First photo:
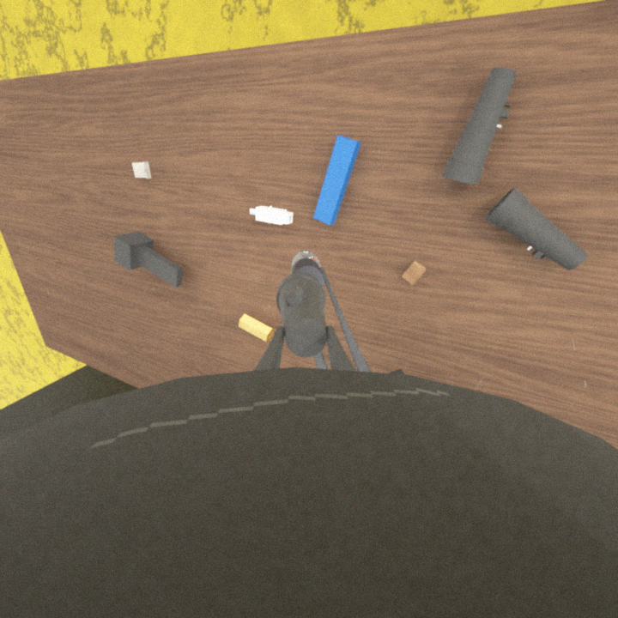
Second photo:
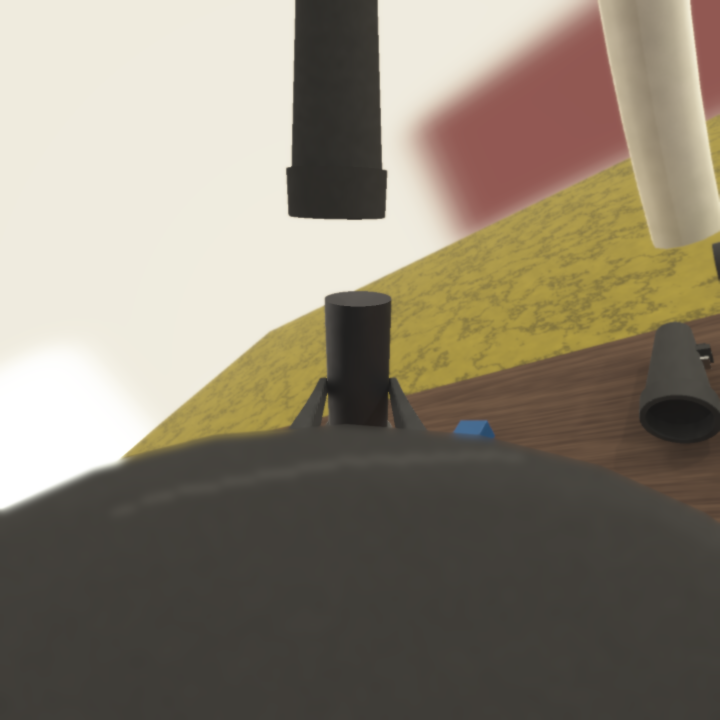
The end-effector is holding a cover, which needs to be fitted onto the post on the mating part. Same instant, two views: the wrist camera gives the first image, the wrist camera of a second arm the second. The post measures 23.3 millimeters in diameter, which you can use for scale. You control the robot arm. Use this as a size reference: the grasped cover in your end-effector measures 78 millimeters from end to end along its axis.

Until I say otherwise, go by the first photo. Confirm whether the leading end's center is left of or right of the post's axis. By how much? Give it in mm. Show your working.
Leading end at (300, 295), post at (307, 281)
Gap along the axis ≈ 26.2 mm
Pushed straight on, it lands at (300, 287)
Its miss has a component of 7.5 px left
Scale that way ≈ 1.38 px/mm
Offset = 7.5 / 1.38 = 5.4 mm
So: 5.4 mm left
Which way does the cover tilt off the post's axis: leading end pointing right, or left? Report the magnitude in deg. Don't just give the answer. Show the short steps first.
Leading end at (300, 295)
50 mm back along its center line: (303, 318)
If it were straight, that would be at (300, 317)
The difference has a component of 2.7 px right
At about 2.0 px/mm, that's 2.7 / 2.0 = 1.4 mm
Its rear end leans asin(1.4 / 50) = 2° that way, so its leading end points left
So: 2 degrees left
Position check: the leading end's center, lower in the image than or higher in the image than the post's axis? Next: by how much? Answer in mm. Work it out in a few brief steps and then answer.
Leading end at (300, 295), post at (307, 281)
Gap along the axis ≈ 26.2 mm
Pushed straight on, it lands at (300, 287)
Its miss has a component of 5.2 px down in the image
Scale that way ≈ 1.36 px/mm
Offset = 5.2 / 1.36 = 3.8 mm
So: 3.8 mm lower
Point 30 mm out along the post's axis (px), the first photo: (309, 290)
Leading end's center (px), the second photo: (337, 216)
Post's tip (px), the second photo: (357, 298)
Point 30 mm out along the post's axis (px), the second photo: (357, 203)
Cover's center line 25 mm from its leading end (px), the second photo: (337, 124)
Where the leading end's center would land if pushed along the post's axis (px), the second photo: (339, 299)
